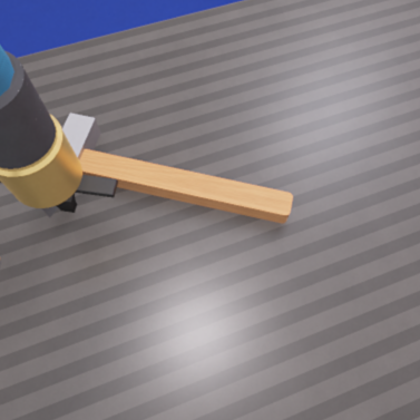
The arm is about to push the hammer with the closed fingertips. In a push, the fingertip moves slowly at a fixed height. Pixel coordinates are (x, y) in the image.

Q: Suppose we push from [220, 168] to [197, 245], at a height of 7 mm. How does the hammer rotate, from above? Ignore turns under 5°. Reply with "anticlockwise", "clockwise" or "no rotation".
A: clockwise
